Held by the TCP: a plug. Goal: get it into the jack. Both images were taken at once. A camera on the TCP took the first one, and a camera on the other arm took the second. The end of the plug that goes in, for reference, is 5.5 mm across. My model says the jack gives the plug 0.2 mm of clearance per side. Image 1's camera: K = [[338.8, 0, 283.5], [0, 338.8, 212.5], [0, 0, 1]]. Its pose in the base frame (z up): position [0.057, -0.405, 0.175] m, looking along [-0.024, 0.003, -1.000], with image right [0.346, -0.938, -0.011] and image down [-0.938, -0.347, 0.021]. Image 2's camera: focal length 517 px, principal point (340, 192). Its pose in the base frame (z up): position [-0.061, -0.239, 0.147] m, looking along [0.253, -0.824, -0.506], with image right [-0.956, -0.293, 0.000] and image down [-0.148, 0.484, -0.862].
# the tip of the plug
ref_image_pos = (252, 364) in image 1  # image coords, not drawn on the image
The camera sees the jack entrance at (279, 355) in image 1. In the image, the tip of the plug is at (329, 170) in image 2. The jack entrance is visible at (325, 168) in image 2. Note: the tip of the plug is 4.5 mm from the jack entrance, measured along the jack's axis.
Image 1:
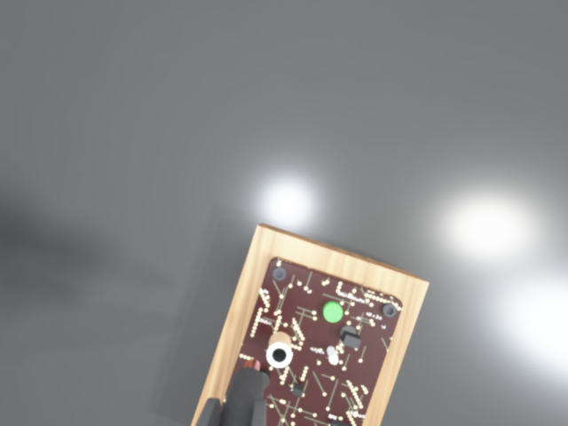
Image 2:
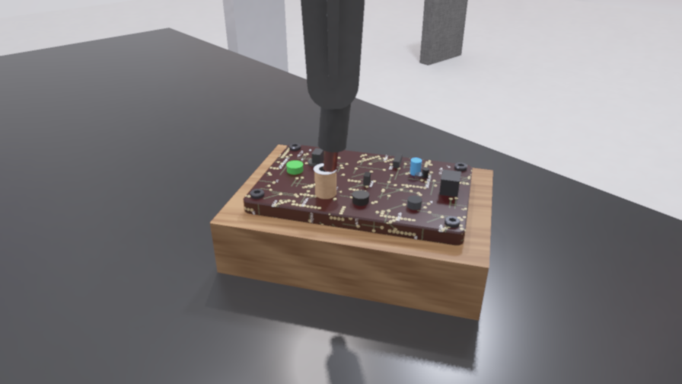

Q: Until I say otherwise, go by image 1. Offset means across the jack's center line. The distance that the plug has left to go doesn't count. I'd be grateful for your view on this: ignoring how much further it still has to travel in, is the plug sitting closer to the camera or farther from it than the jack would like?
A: farther
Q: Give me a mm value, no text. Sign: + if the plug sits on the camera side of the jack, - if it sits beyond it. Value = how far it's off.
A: -2.8
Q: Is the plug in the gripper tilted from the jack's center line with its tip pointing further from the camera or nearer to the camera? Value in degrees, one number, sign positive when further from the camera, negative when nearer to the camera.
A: -5
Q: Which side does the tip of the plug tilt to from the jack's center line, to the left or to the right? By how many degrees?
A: right, 1°
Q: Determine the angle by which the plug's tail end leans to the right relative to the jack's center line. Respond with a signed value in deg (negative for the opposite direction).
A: -1
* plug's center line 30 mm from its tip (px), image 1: (238, 423)
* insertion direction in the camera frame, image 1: [0.01, -0.02, 1.00]
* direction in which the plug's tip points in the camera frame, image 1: [0.05, -0.11, 0.99]
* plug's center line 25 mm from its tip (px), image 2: (335, 112)
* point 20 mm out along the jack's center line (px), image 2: (324, 124)
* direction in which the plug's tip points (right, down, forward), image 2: [-0.09, 0.84, 0.53]
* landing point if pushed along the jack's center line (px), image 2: (329, 179)
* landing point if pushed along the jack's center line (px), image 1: (254, 358)
